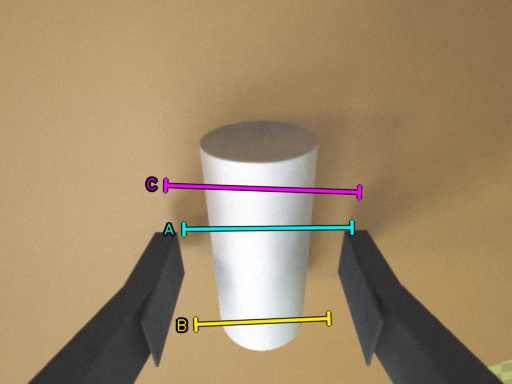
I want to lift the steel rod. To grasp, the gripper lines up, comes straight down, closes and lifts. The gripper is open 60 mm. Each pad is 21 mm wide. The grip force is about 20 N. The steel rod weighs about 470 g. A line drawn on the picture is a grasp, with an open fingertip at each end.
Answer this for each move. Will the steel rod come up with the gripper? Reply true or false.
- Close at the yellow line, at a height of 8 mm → false
